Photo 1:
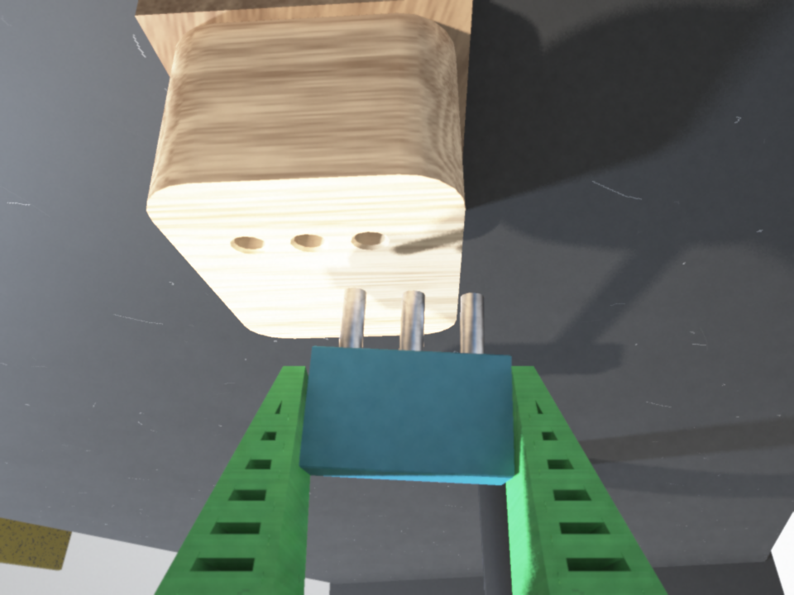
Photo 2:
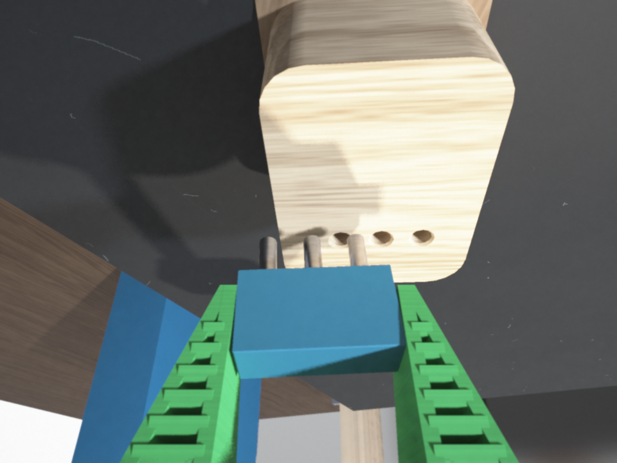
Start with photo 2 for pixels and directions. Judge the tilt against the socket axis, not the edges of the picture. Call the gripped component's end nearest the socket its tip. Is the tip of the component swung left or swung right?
It's swung left.

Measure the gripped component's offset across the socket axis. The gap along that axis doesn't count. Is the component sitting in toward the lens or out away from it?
in

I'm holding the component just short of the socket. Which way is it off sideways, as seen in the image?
Left.

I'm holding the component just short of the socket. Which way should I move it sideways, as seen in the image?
Right.

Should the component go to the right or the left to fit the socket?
It should go to the right.

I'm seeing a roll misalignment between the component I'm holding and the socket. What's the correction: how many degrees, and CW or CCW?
3° CCW
